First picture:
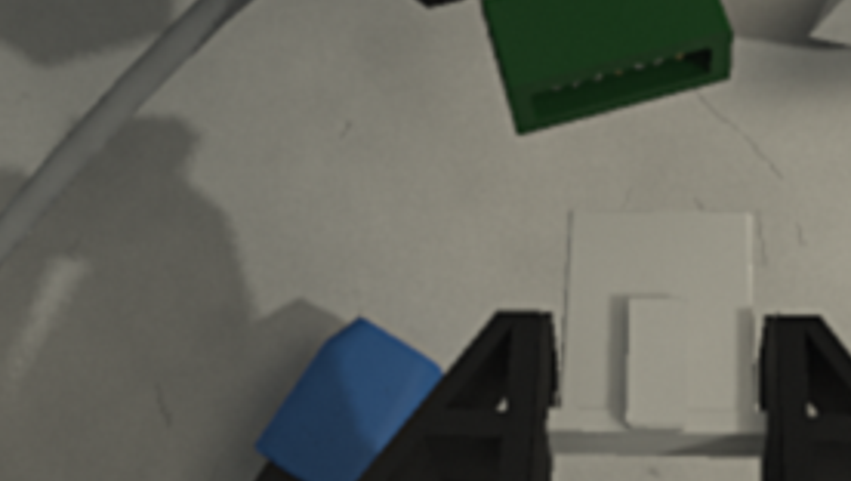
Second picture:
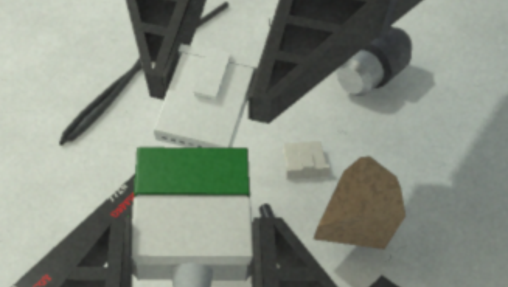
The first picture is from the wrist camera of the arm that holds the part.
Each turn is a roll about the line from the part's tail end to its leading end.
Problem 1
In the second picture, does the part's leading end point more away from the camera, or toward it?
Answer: Toward
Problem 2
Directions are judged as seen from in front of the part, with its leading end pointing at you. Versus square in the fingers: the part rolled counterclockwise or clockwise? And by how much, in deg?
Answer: 0°
